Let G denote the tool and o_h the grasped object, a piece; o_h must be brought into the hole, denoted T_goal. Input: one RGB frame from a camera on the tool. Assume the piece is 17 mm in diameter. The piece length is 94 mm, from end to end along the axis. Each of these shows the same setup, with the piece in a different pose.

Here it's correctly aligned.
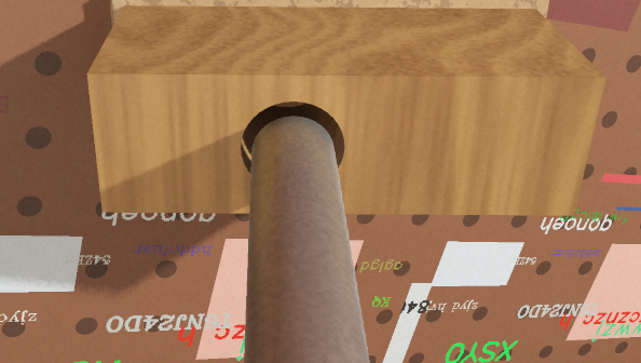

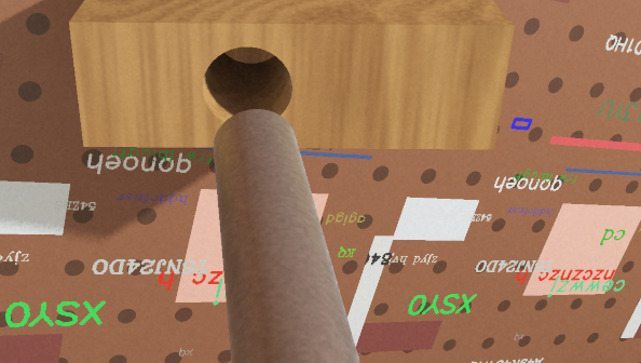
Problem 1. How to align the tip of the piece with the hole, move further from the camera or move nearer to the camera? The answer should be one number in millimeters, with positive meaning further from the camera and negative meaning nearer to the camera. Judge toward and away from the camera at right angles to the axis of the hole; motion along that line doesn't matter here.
1.0

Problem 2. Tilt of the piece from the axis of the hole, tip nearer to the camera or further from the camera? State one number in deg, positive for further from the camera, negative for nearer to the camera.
-1

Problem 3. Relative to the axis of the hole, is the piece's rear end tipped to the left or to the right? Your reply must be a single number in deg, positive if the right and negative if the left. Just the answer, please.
6
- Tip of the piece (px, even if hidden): [254, 142]
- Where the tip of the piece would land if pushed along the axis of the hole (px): [256, 85]

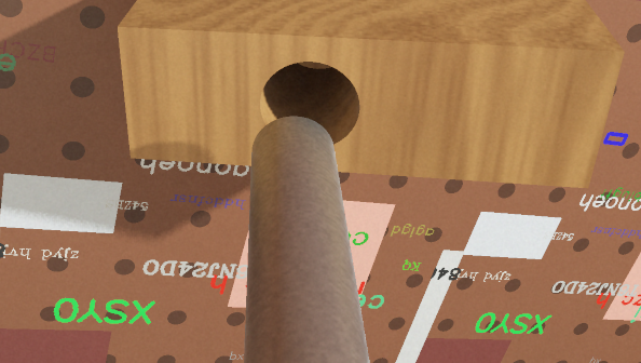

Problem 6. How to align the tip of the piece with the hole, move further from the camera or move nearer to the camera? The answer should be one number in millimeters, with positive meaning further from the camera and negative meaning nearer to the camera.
-4.7

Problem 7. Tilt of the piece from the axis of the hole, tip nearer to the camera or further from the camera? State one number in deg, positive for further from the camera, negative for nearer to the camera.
3

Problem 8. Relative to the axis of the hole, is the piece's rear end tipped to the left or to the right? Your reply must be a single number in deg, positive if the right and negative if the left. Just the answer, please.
6
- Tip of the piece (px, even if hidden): [292, 149]
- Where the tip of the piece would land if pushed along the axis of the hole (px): [296, 124]

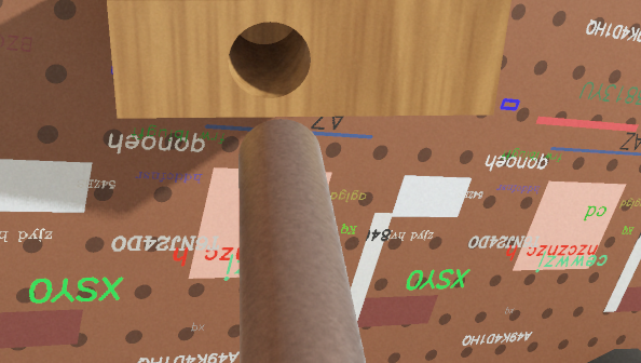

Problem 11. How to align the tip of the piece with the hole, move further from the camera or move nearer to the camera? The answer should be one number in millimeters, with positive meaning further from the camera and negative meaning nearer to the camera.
-2.1

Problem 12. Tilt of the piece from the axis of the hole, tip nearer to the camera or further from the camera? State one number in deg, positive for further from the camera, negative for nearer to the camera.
0

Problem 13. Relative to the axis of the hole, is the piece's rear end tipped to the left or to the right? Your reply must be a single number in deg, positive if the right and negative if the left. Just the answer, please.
0
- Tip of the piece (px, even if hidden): [279, 152]
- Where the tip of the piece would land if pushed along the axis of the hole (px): [270, 68]

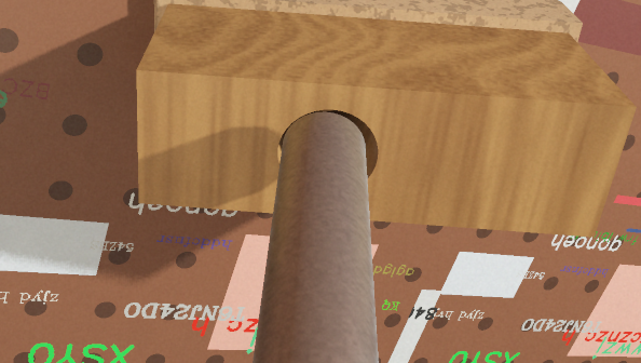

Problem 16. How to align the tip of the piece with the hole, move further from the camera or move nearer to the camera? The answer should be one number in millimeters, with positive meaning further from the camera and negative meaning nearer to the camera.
5.1

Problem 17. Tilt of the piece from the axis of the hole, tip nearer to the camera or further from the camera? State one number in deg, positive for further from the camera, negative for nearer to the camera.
0

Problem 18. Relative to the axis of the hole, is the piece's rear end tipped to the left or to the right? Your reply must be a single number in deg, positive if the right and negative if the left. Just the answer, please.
-3
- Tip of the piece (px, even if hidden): [323, 144]
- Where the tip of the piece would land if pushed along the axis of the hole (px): [323, 133]

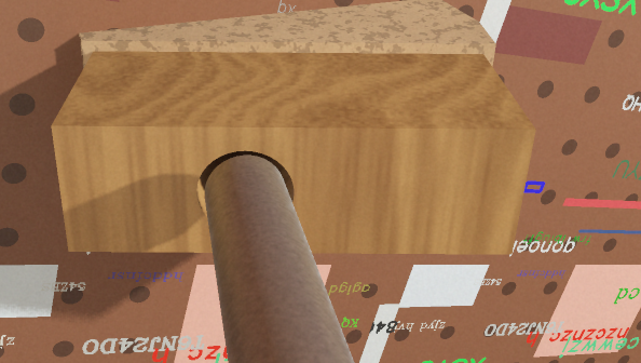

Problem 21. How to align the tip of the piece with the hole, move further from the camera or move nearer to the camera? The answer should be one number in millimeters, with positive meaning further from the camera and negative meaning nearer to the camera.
5.1

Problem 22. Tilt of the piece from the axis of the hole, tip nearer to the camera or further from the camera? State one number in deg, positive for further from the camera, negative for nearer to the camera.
7

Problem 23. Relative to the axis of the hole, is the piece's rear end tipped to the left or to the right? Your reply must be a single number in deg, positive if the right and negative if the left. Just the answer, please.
8
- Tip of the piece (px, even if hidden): [244, 189]
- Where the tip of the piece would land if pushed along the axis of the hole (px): [244, 173]
